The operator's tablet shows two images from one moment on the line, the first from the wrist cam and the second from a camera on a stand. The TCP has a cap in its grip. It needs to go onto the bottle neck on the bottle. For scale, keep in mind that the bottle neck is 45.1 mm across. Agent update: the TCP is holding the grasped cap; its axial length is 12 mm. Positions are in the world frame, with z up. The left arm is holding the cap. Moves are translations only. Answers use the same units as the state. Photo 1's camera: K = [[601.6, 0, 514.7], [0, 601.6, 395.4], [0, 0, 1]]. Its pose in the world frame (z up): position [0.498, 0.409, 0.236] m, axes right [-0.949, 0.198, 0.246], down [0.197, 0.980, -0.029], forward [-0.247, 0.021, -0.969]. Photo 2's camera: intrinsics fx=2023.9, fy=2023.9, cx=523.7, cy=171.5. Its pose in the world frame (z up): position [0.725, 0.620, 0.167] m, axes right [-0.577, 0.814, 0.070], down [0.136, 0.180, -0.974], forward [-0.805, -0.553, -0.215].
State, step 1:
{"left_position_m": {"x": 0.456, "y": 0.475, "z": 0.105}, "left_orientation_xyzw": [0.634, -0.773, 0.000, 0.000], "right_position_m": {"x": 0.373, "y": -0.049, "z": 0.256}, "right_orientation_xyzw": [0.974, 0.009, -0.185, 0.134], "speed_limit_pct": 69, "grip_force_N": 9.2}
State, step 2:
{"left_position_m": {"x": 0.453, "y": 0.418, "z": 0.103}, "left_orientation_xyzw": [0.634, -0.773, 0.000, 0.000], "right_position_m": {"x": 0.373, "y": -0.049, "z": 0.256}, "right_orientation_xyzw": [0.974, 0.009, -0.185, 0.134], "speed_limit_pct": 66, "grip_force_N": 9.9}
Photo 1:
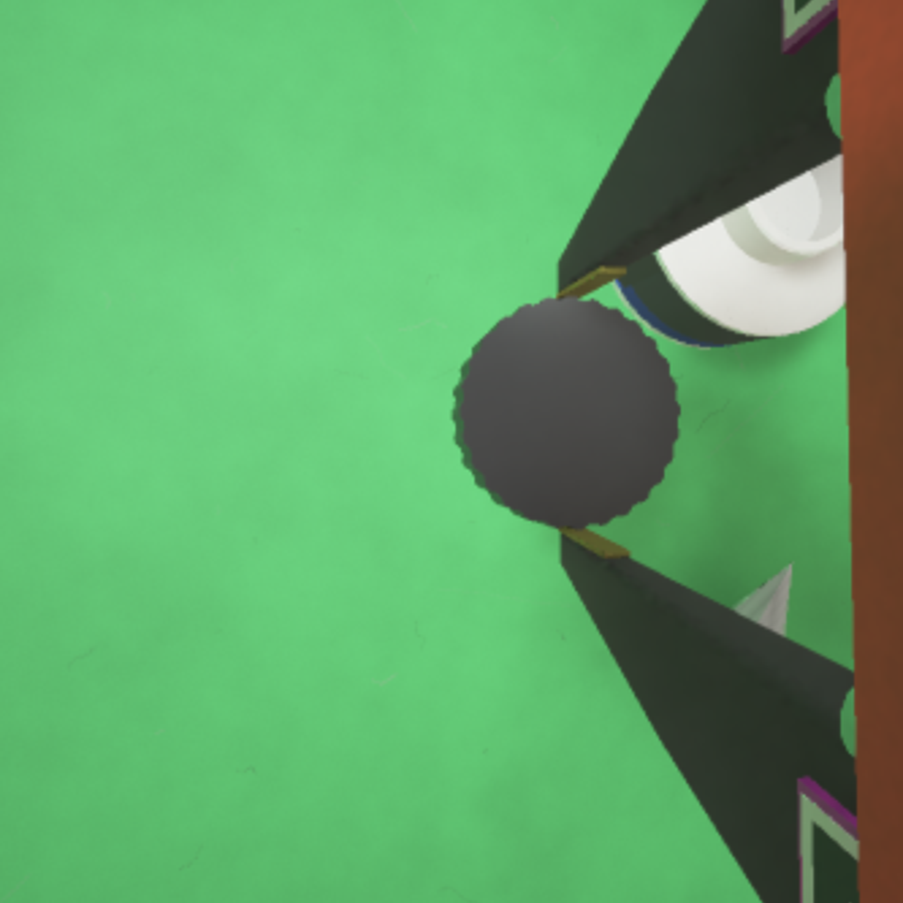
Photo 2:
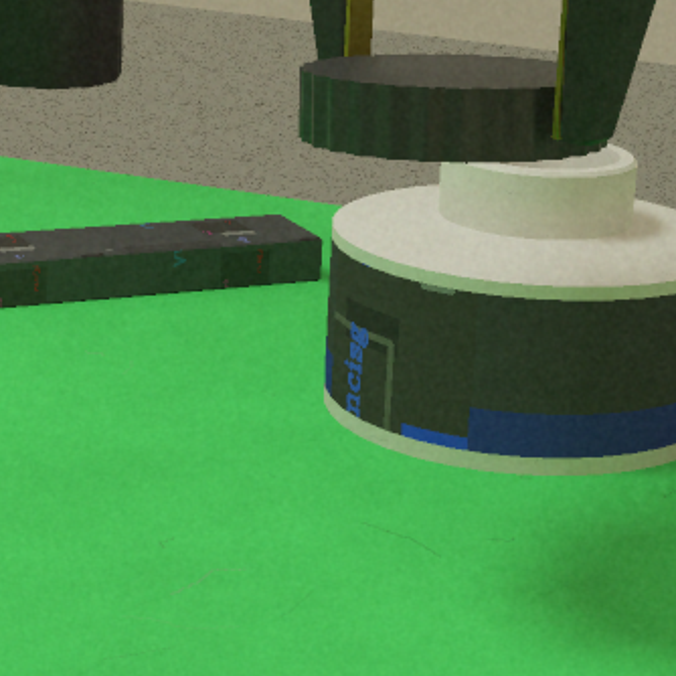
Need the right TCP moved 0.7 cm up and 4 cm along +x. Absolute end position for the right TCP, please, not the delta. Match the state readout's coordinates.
{"x": 0.413, "y": -0.049, "z": 0.263}
